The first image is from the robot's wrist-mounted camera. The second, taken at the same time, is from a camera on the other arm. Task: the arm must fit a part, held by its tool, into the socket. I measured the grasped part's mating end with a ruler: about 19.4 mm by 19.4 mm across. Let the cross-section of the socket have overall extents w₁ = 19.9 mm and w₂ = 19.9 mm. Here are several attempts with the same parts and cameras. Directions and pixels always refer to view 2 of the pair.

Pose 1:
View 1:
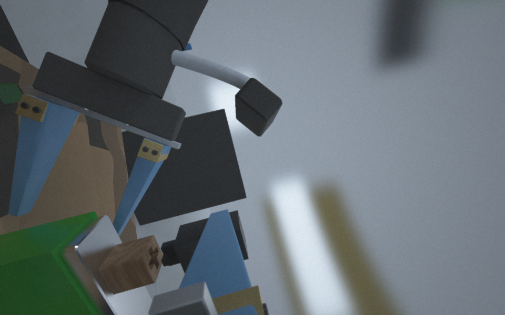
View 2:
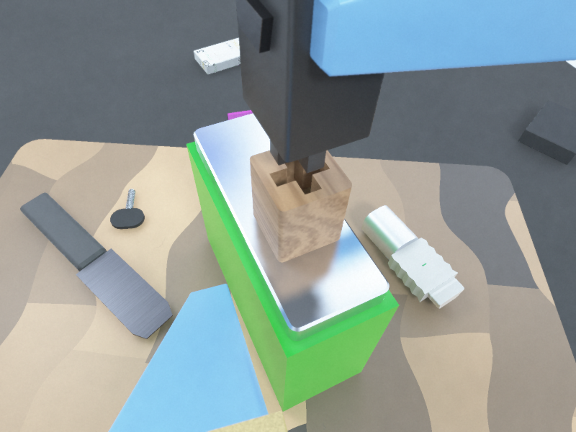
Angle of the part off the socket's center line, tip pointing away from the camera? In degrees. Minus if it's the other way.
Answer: 0
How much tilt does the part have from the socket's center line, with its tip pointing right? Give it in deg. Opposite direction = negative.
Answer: 0
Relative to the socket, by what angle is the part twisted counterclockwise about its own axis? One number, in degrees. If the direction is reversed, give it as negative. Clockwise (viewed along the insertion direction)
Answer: 0
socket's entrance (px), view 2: (299, 171)
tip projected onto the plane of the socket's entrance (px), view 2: (299, 171)
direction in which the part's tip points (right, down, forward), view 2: [-0.03, 0.60, 0.80]

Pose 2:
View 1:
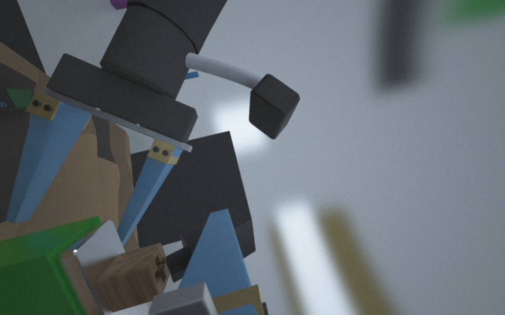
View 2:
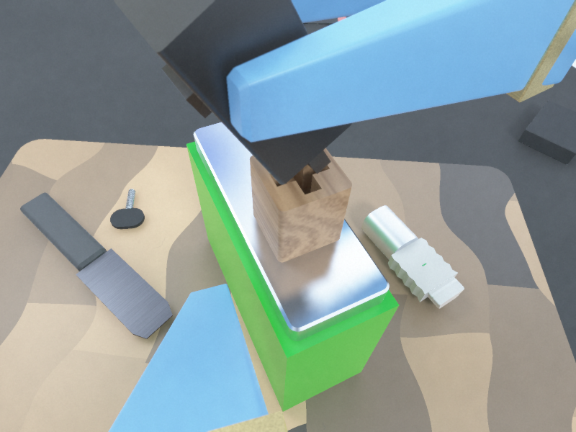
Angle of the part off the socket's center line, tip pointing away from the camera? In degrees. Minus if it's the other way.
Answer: 13
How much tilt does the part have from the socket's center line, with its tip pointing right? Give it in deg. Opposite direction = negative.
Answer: 26
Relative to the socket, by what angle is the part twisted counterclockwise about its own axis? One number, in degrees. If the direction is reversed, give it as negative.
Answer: 7
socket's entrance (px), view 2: (299, 171)
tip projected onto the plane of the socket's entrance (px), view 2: (306, 167)
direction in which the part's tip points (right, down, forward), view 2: [0.43, 0.41, 0.81]

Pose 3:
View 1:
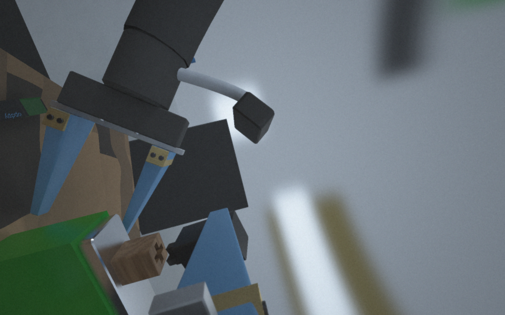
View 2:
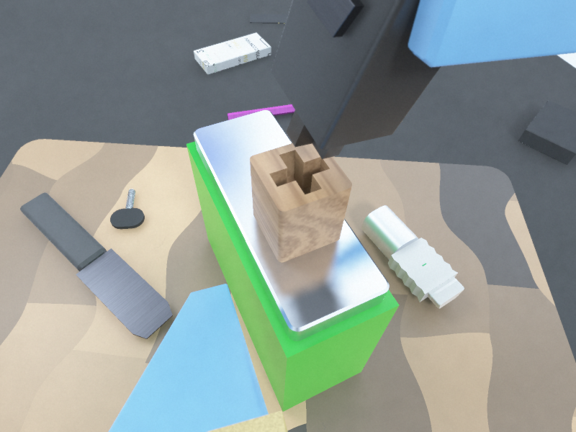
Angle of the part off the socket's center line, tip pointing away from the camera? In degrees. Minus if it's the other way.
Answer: 3
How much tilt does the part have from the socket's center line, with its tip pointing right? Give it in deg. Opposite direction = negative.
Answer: -15
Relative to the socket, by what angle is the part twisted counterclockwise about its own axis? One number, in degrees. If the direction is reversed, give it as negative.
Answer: 3
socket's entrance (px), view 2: (299, 171)
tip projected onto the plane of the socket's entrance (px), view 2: (312, 163)
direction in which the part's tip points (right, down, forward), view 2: [-0.28, 0.52, 0.81]

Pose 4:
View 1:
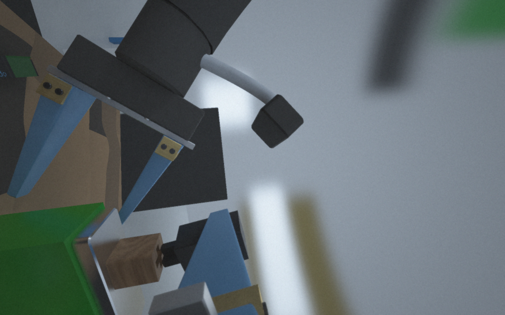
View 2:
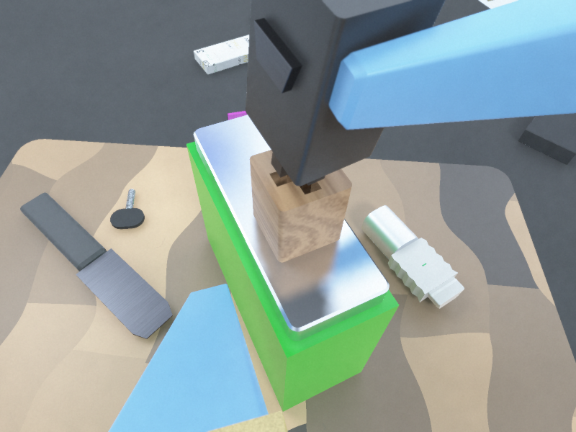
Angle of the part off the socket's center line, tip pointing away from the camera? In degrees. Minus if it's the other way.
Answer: 7
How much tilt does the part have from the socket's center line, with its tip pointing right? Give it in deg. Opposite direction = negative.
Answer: -6
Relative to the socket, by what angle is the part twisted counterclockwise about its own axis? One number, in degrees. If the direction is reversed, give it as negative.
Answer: 5
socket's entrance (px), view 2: (299, 171)
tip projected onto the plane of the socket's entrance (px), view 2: (299, 171)
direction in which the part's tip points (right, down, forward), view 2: [-0.12, 0.49, 0.86]

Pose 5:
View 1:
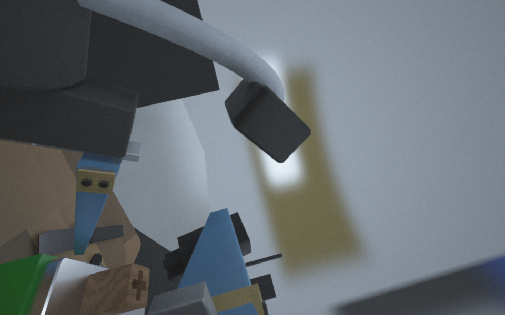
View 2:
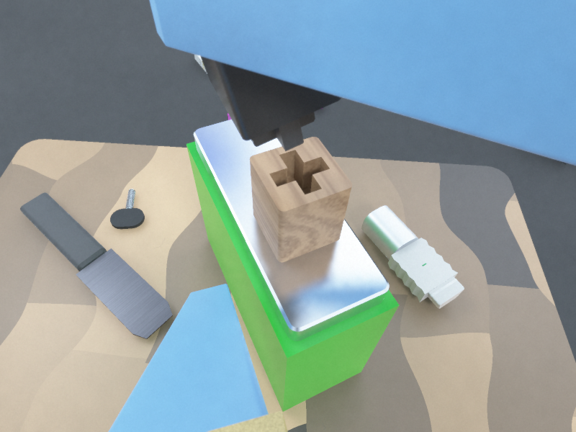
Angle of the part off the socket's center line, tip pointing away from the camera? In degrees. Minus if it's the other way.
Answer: 1
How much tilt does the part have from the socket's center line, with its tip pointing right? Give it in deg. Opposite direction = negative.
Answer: 12
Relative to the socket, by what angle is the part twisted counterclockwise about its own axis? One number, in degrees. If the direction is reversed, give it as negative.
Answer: -2
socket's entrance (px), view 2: (299, 171)
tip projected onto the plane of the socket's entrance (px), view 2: (280, 176)
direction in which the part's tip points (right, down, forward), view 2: [0.18, 0.58, 0.79]
